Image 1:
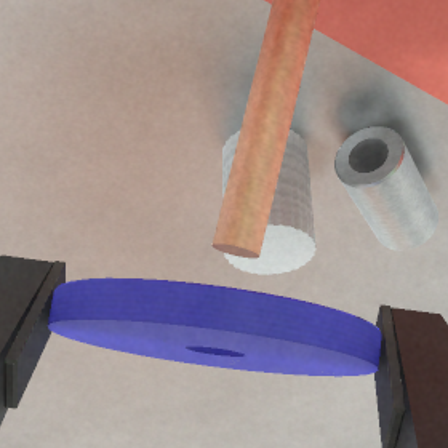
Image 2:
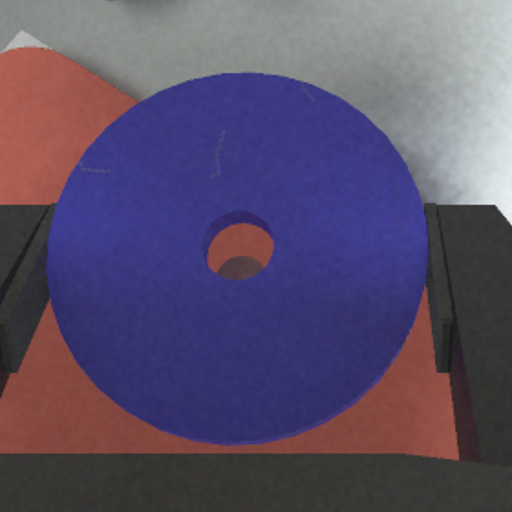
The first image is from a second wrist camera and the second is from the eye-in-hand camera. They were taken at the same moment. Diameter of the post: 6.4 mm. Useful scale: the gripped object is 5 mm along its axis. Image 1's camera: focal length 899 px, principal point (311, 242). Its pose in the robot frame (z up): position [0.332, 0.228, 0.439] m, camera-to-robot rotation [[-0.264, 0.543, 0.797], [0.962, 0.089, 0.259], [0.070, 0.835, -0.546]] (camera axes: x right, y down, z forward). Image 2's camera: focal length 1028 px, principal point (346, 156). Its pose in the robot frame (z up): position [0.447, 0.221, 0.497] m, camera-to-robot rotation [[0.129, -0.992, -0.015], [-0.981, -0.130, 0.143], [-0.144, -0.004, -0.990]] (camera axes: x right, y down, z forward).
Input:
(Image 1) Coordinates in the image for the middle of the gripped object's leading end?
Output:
(220, 315)
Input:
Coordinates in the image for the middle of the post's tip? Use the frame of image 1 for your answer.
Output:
(235, 251)
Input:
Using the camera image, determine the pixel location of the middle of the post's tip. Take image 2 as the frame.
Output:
(241, 281)
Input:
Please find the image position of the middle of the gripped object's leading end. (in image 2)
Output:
(242, 256)
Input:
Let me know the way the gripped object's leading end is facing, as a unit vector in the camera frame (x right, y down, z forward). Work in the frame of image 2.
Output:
[0.00, 0.35, 0.94]
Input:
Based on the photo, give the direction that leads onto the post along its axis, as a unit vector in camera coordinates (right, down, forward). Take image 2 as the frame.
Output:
[-0.10, 0.37, 0.92]
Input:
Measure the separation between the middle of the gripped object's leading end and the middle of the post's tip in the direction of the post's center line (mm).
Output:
8.5 mm
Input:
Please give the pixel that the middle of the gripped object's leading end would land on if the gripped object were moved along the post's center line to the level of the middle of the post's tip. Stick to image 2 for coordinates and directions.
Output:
(241, 276)
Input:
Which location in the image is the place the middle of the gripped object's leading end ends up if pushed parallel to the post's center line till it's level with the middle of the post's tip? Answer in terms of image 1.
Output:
(235, 252)
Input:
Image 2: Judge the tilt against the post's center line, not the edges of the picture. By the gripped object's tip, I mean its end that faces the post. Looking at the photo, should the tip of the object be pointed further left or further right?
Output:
It should be pointed further left.
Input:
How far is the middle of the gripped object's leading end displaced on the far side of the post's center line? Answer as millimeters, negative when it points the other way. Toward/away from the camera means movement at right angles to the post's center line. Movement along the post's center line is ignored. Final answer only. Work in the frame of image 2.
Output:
0.6
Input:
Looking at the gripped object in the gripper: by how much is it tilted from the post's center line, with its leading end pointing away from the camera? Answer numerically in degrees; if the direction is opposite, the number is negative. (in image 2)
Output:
1
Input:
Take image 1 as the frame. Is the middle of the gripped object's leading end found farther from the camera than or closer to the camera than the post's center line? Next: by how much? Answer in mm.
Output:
Farther, 0.6 mm
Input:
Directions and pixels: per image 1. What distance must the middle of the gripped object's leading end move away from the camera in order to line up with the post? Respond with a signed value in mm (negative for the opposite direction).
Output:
-0.6
